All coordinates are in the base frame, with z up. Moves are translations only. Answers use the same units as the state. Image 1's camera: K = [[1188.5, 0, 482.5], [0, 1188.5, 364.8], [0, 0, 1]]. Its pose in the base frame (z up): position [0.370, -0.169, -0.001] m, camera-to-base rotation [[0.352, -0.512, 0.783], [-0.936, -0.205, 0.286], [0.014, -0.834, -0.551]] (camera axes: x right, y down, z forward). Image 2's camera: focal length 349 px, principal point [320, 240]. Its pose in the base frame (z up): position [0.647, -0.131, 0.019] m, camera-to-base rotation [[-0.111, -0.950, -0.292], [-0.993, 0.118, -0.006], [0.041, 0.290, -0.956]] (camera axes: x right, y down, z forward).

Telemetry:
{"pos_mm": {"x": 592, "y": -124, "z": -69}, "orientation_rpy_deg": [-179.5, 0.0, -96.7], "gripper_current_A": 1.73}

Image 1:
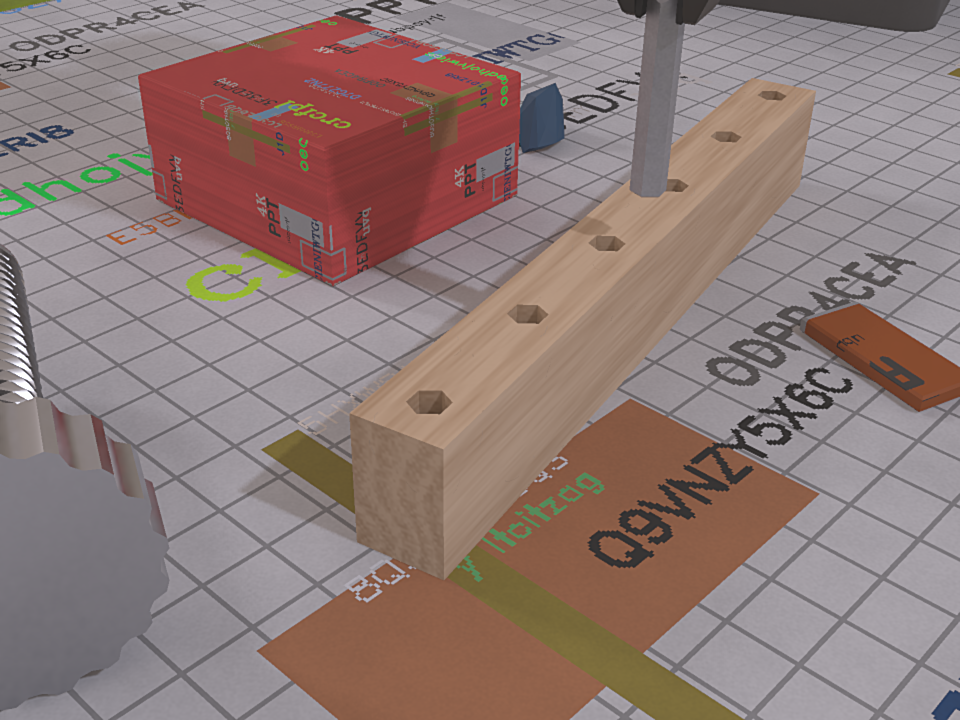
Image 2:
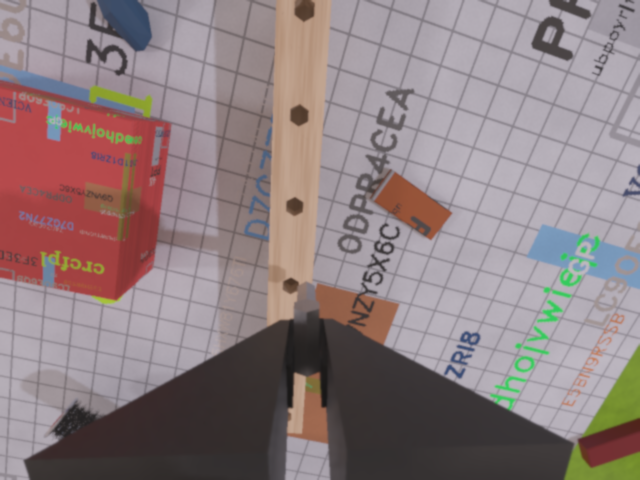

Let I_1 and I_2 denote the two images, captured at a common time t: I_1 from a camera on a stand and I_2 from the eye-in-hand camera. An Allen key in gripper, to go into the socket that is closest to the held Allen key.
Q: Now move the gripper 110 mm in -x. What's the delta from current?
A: {"x": -110, "y": 0, "z": 0}
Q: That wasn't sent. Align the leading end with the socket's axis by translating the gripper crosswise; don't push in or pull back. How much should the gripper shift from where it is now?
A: {"x": -3, "y": 7, "z": 0}
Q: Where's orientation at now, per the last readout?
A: [-179.5, 0.0, -96.7]
